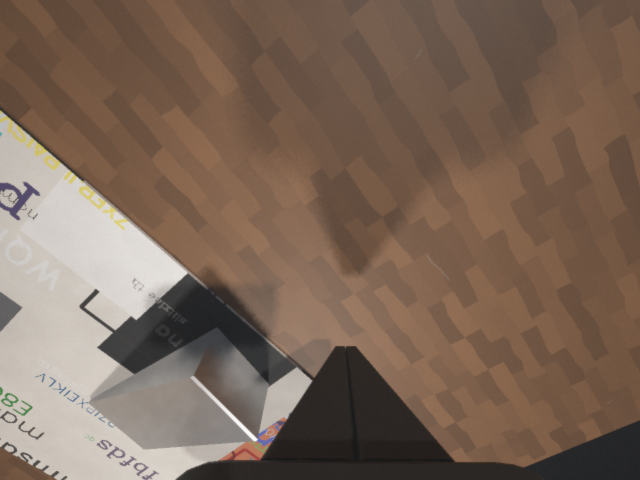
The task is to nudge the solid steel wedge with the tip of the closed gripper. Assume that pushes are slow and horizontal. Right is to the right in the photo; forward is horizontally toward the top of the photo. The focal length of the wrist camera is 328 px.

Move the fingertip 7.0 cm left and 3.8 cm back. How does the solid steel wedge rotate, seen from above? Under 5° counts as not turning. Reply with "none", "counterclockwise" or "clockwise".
none

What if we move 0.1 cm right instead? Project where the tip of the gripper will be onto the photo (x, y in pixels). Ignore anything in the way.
(346, 357)

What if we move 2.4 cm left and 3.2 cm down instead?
(301, 318)
